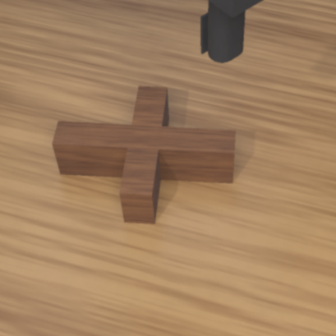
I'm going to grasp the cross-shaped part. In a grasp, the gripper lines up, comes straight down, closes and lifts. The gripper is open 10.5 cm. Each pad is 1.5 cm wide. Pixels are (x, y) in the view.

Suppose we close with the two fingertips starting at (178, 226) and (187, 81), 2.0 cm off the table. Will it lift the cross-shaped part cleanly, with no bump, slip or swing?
Yes.
